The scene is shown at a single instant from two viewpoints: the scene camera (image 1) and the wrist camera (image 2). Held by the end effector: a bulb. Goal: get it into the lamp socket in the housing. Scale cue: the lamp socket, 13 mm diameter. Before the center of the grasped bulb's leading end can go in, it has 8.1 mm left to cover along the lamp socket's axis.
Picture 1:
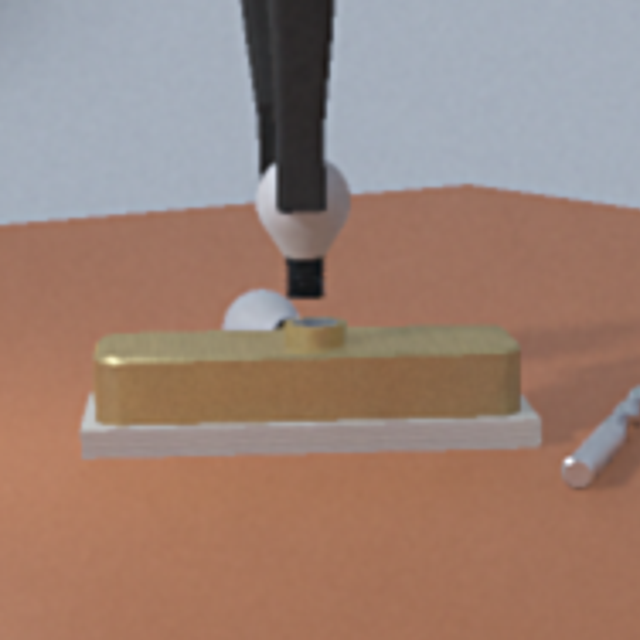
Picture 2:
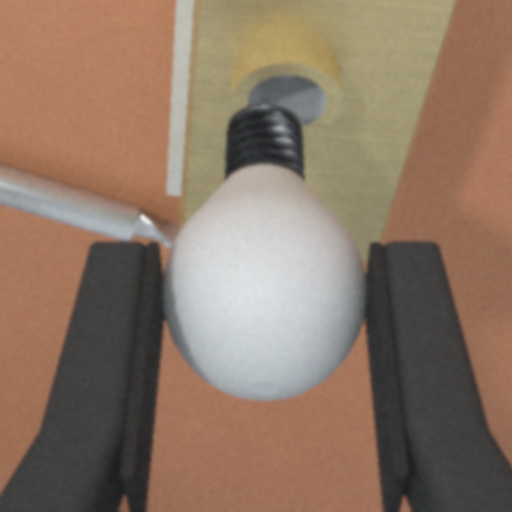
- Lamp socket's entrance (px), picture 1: [315, 322]
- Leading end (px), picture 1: [305, 296]
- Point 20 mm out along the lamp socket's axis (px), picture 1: [314, 253]
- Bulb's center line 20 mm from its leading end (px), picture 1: [304, 227]
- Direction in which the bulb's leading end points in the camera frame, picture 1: [0.03, 0.99, 0.17]
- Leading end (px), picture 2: [264, 127]
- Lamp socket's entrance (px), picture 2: [286, 102]
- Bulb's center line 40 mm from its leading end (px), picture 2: [264, 383]
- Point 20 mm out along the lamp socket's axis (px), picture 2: [289, 204]
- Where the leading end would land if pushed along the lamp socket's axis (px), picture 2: [264, 88]
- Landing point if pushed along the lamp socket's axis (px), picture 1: [306, 324]
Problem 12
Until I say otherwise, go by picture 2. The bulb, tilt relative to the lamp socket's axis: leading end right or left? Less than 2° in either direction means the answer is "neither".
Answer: neither
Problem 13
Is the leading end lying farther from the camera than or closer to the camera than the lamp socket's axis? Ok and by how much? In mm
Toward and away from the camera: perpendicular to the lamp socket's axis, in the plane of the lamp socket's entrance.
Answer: Closer, 3.3 mm
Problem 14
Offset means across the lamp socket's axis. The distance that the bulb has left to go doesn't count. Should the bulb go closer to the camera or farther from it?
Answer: Farther
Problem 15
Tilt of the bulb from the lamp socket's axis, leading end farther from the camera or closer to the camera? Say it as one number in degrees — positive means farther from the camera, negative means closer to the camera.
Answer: 0
